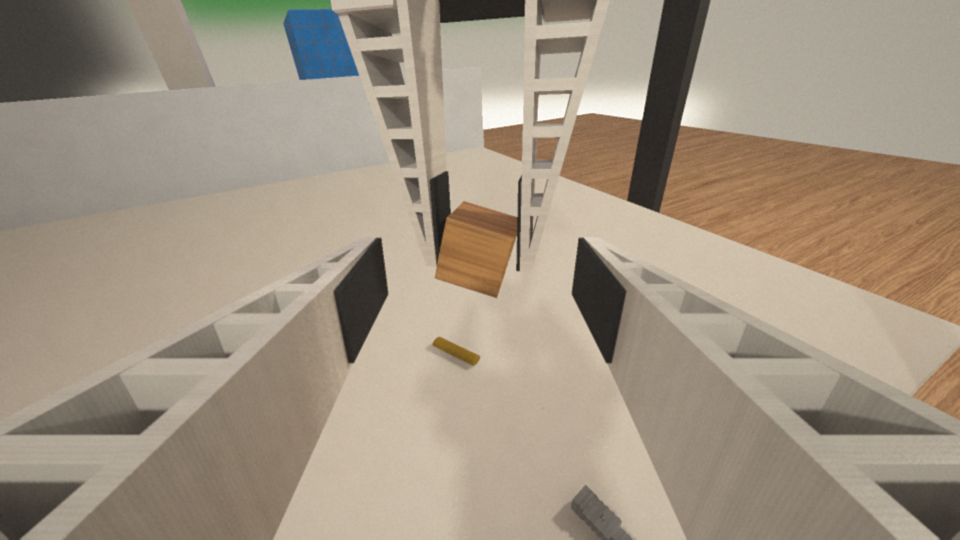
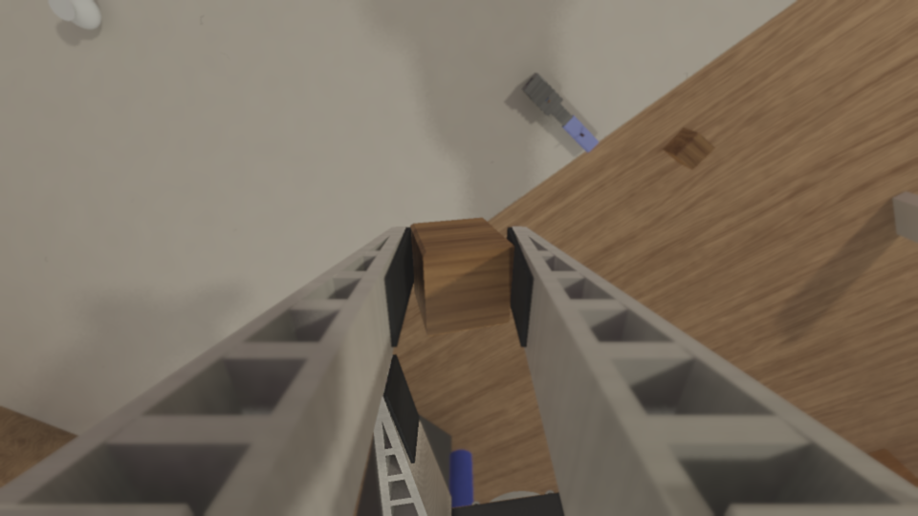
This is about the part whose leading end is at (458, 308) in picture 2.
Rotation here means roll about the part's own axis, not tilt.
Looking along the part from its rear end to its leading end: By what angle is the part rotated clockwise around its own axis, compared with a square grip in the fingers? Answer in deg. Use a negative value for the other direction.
-15

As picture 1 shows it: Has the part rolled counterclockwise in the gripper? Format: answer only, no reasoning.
no

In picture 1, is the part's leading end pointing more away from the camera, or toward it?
toward

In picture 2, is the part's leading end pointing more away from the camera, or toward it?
away
